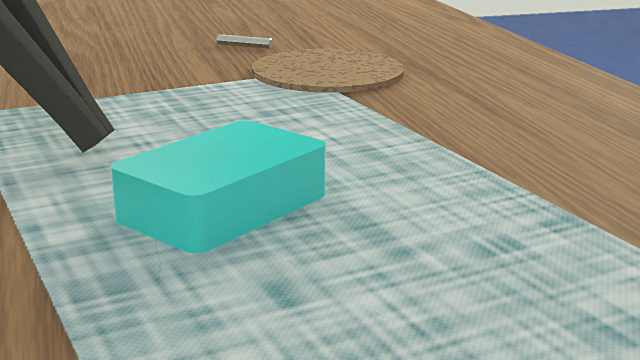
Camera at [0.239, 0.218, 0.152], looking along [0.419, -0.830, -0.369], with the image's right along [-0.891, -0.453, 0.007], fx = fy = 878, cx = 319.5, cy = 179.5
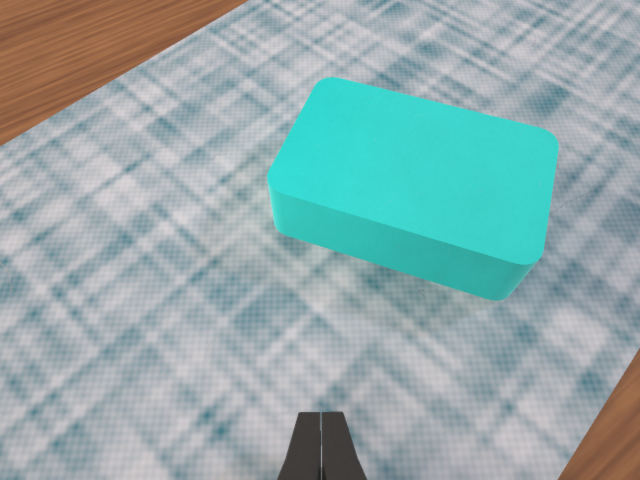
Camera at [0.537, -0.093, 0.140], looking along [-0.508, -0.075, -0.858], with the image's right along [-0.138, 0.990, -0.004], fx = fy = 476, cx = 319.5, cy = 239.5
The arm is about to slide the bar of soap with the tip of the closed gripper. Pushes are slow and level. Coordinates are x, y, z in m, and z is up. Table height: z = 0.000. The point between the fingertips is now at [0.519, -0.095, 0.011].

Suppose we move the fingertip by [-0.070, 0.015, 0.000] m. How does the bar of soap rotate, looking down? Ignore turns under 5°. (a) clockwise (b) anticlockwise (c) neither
c

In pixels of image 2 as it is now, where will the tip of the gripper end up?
[395, 218]

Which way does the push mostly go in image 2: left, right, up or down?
up

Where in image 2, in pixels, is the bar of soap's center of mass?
[409, 182]

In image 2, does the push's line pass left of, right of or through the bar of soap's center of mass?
Through it
